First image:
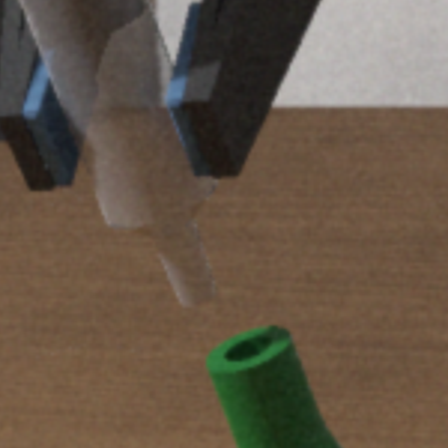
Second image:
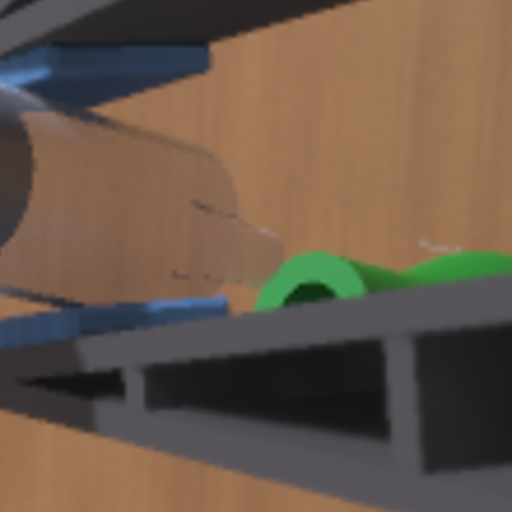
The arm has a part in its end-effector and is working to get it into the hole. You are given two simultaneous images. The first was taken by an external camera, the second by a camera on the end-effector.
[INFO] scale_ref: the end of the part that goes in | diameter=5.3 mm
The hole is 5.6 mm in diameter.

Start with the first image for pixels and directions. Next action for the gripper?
Move the part 3 mm right and 2 mm toward the camera. Then push it straight in.
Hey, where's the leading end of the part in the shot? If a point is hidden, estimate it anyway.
(198, 297)
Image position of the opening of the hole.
(248, 348)
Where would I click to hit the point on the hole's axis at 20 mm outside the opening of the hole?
(186, 187)
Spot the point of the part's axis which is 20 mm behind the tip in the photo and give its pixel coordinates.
(136, 134)
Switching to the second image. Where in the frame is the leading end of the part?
(259, 259)
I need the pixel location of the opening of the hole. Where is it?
(309, 318)
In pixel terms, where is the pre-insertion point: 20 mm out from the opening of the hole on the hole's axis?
(148, 281)
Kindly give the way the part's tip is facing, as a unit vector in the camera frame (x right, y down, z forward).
[0.72, 0.04, 0.70]
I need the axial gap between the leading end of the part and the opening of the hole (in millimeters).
7 mm
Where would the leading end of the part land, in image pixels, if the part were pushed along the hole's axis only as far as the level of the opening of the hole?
(313, 272)
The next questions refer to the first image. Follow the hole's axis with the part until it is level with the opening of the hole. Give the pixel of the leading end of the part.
(220, 353)
